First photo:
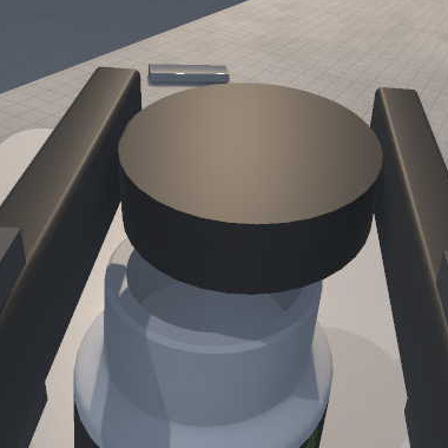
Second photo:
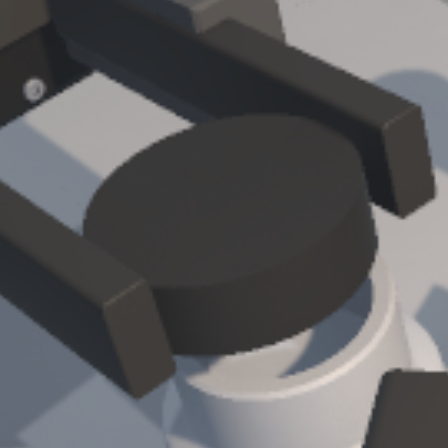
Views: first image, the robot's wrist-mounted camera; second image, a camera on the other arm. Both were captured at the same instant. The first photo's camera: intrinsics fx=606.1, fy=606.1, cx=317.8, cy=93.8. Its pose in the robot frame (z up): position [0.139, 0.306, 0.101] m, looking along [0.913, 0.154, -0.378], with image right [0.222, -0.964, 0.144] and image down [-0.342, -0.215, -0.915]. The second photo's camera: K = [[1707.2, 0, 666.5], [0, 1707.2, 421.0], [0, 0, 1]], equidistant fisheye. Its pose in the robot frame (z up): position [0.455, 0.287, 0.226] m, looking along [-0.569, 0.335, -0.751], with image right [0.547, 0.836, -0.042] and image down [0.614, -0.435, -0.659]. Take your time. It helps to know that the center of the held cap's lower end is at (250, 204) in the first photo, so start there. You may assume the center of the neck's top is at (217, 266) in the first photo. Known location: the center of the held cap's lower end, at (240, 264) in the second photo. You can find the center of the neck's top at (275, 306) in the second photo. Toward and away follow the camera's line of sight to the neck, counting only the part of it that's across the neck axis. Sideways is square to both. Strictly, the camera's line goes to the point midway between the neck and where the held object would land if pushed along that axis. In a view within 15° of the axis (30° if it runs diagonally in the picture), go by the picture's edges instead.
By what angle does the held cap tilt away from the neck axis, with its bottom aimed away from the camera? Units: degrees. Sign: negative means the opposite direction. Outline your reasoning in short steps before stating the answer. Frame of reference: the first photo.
If it were straight, the held cap would be seen about 57° from end-on
It's seen about 52° from end-on
Its rear end leans 57 - 52 = 5° towards the camera, so its bottom points away from the camera
Final answer: 5

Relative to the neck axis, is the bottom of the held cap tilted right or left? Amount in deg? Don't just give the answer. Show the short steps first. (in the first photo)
Bottom at (250, 204)
10 mm back along its center line: (252, 161)
If it were straight, that would be at (255, 159)
The difference has a component of 2.7 px left
At about 5.28 px/mm, that's 2.7 / 5.28 = 0.5 mm
Its rear end leans asin(0.5 / 10) = 3° that way, so its bottom points right
Final answer: 3 degrees right

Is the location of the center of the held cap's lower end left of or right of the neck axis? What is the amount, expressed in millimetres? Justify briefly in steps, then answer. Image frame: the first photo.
Bottom at (250, 204), neck at (217, 266)
Gap along the axis ≈ 14.9 mm
Pushed straight on, it lands at (243, 265)
Its miss has a component of 25.0 px right
Scale that way ≈ 4.91 px/mm
Offset = 25.0 / 4.91 = 5.1 mm
Final answer: 5.1 mm right

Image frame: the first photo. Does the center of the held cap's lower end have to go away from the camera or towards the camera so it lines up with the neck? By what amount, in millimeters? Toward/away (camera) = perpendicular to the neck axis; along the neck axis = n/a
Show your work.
The first photo: bottom at (250, 204), neck at (217, 266)
The second photo: bottom at (240, 264), neck at (275, 306)
Let g be the gap along the axis, d the offset away from the first photo's camera, and s the offset to the right in the first photo
s ≈ 5.1 mm
In the first photo it looks 12.2 mm out along the axis: 0.78 g + 0.63 d - 0.02 s = 12.2
In the second photo it looks 8.6 mm out along the axis: 0.74 g - 0.59 d - 0.33 s = 8.6
Solving: g = 14.8 mm, d = 1.2 mm
Final answer: 1.2 mm towards
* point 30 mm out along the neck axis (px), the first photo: (230, 135)
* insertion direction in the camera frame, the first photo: [-0.14, 0.91, 0.38]
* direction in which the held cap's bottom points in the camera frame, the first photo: [-0.10, 0.89, 0.45]
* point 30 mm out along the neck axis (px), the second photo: (239, 179)
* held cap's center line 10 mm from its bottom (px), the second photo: (227, 217)
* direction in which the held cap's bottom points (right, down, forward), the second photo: [0.07, 0.72, 0.69]
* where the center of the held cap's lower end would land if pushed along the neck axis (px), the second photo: (258, 325)
